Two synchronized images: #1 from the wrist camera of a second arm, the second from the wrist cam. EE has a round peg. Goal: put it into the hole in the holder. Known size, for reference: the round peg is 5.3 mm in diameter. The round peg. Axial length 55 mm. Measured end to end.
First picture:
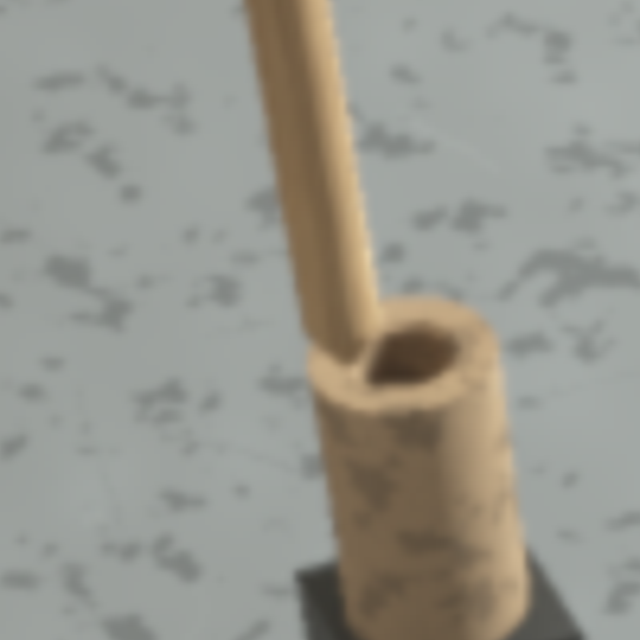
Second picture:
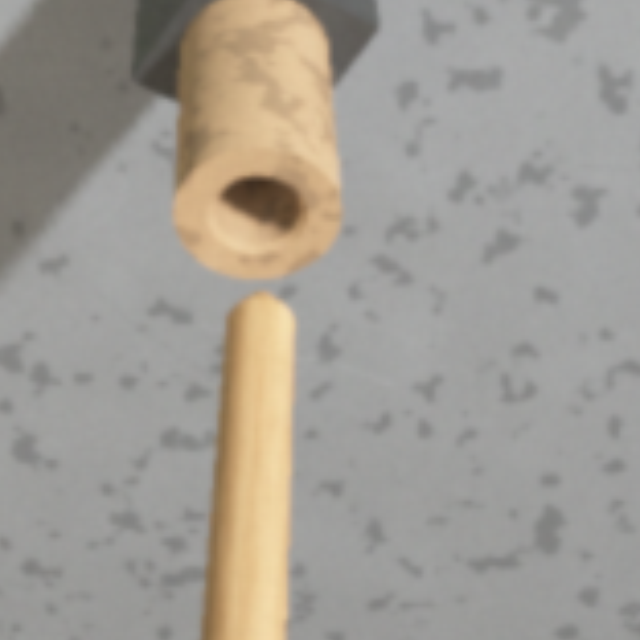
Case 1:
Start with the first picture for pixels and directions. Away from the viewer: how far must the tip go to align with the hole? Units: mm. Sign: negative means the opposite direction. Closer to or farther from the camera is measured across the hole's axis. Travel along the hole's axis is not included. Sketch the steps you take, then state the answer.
The first picture: tip at (348, 362), hole at (402, 353)
The second picture: tip at (261, 296), hole at (257, 215)
Let g be the gap along the axis, d the offset away from the first picture's camera, and s the offset to the right in the first picture
s ≈ -3.7 mm
In the first picture it looks -0.1 mm out along the axis: 0.8 g + 0.6 d = -0.1
In the second picture it looks 6.4 mm out along the axis: 0.63 g - 0.57 d - 0.52 s = 6.4
Solving: g = 3.2 mm, d = -4.4 mm
Final answer: 4.4

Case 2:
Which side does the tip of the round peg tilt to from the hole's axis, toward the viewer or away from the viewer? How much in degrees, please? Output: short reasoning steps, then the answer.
If it were straight, the round peg would be seen about 53° from end-on
It's seen about 57° from end-on
Its rear end leans 57 - 53 = 4° away from the viewer, so its tip points toward the viewer
Final answer: Toward, 4°

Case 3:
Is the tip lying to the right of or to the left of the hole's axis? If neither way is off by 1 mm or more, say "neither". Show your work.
Tip at (348, 362), hole at (402, 353)
Gap along the axis ≈ 3.1 mm
Pushed straight in, it lands at (353, 398)
Its miss has a component of 54.4 px to the left
Scale that way ≈ 14.71 px/mm
Offset = 54.4 / 14.71 = 3.7 mm
Final answer: Left
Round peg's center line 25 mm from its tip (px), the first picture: (292, 38)
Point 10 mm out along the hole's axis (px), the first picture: (385, 235)
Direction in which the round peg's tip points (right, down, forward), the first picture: [0.05, 0.77, 0.64]
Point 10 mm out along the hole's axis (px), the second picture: (259, 301)
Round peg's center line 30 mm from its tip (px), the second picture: (244, 605)
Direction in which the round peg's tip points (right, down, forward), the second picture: [0.05, -0.51, 0.86]
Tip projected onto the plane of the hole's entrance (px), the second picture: (260, 270)

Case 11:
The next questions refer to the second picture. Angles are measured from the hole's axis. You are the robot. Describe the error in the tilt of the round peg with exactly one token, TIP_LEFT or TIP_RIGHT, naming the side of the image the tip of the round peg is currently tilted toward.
TIP_RIGHT

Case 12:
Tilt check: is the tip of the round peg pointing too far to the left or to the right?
right
